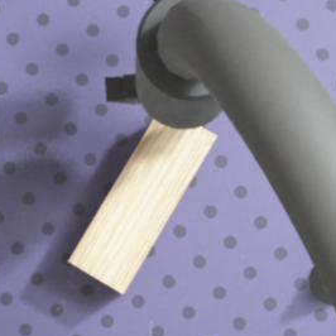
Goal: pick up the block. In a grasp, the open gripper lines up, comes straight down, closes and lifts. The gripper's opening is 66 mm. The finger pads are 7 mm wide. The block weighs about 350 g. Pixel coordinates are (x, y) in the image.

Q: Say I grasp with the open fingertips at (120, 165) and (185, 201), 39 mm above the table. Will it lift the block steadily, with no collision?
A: Yes.
